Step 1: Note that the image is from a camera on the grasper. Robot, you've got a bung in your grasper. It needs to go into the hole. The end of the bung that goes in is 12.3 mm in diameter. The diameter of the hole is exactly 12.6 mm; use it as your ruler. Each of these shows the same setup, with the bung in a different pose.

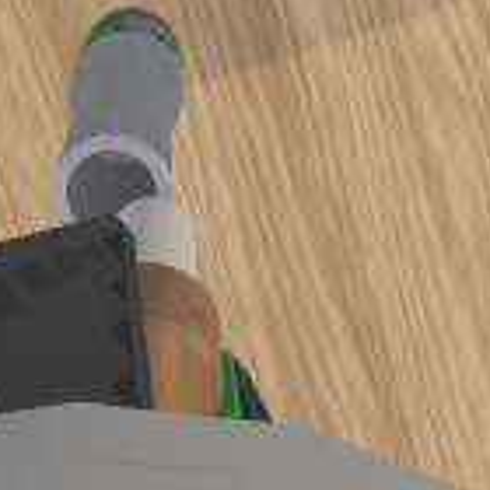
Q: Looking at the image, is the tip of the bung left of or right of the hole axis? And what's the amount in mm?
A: right, 6.1 mm
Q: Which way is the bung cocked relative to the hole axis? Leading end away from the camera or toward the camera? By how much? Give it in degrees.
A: toward, 4.9°
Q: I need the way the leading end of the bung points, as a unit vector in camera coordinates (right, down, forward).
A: [0.01, -0.27, 0.96]

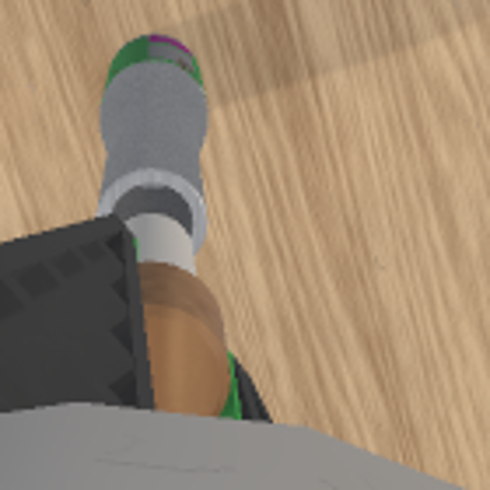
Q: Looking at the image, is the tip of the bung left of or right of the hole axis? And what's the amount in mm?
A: 0.0 mm
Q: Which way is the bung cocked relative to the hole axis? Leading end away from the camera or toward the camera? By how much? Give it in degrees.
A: 0.0°
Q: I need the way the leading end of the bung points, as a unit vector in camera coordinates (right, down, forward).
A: [-0.01, -0.19, 0.98]
